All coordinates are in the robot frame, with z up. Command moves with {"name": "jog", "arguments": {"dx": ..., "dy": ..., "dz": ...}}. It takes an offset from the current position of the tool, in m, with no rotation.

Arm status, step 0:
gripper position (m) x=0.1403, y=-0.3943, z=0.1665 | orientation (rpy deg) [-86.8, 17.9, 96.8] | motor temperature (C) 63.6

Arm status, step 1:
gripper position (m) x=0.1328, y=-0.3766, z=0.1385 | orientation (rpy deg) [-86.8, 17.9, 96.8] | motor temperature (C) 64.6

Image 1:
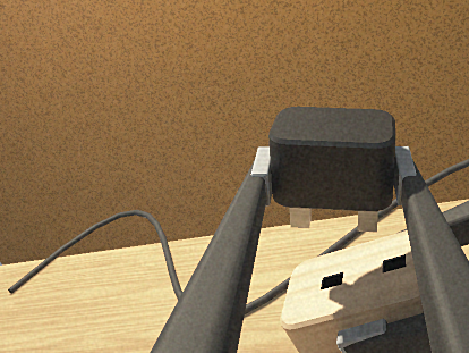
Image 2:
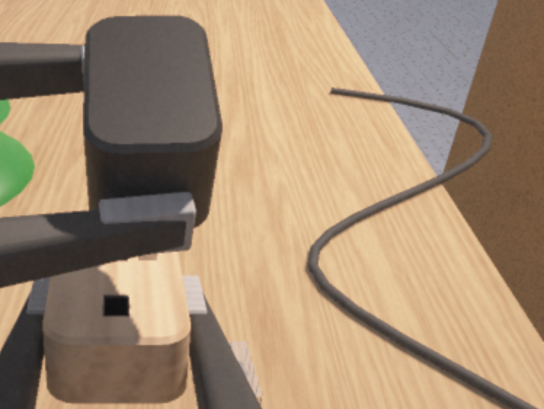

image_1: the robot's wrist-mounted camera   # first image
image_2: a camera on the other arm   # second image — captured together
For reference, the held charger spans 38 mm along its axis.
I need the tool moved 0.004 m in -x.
{"name": "jog", "arguments": {"dx": -0.0040, "dy": 0.0000, "dz": 0.0000}}

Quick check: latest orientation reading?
[-86.8, 17.9, 96.8]

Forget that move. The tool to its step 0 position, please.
{"name": "jog", "arguments": {"dx": 0.0075, "dy": -0.0177, "dz": 0.0280}}
